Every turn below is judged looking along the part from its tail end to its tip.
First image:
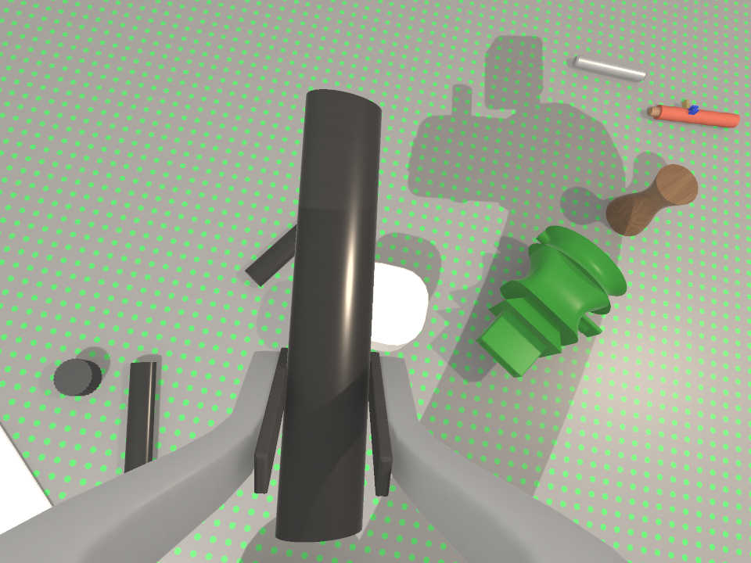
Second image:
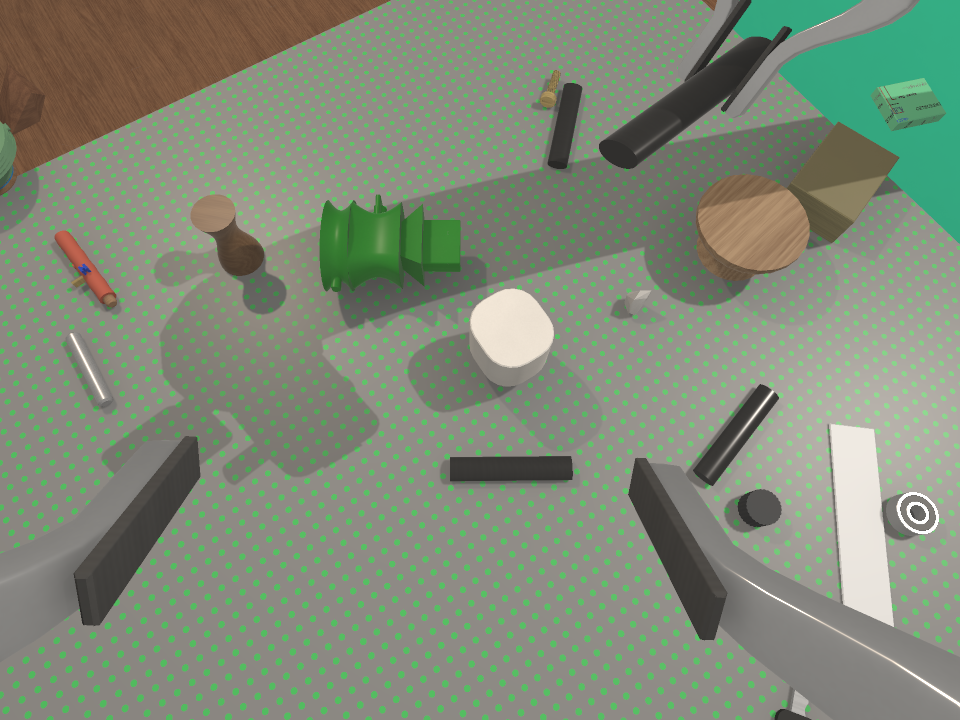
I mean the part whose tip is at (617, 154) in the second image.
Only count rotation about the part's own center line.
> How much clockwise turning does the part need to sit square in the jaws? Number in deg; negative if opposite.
-22.1
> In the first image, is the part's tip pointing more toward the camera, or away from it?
Away
